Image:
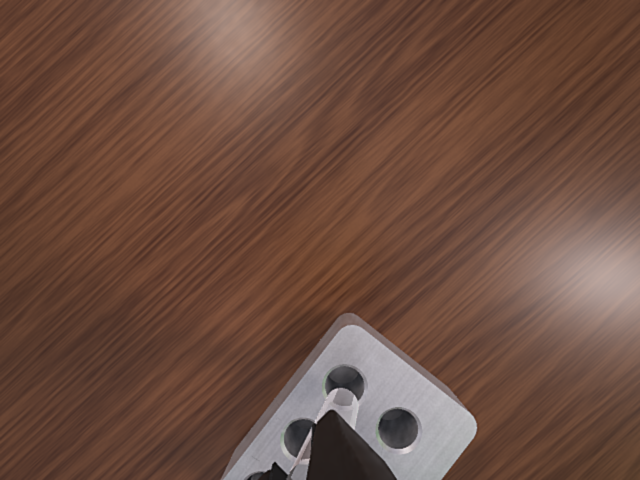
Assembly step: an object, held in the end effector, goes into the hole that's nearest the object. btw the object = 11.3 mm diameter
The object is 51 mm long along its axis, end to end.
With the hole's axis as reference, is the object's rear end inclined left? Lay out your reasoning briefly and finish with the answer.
Leading end at (342, 404)
10 mm back along its center line: (338, 415)
If it were straight, that would be at (343, 419)
The difference has a component of 4.3 px left
At about 3.21 px/mm, that's 4.3 / 3.21 = 1.3 mm
Its rear end leans asin(1.3 / 10) = 7° that way, so its leading end points right
Final answer: yes
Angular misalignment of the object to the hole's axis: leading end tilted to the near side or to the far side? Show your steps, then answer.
Leading end at (342, 404)
10 mm back along its center line: (338, 415)
If it were straight, that would be at (343, 419)
The difference has a component of 4.0 px to the near side
At about 3.26 px/mm, that's 4.0 / 3.26 = 1.2 mm
Its rear end leans asin(1.2 / 10) = 7° that way, so its leading end points to the far side
Final answer: far side
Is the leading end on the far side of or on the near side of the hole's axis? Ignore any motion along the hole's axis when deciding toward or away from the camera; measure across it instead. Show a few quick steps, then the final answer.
Leading end at (342, 404), hole at (344, 387)
Gap along the axis ≈ 12.2 mm
Pushed straight in, it lands at (340, 389)
Its miss has a component of 2.0 px to the far side
Scale that way ≈ 2.69 px/mm
Offset = 2.0 / 2.69 = 0.7 mm
Final answer: far side
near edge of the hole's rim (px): (343, 367)
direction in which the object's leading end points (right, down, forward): [0.17, 0.14, 0.97]
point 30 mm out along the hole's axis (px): (349, 429)
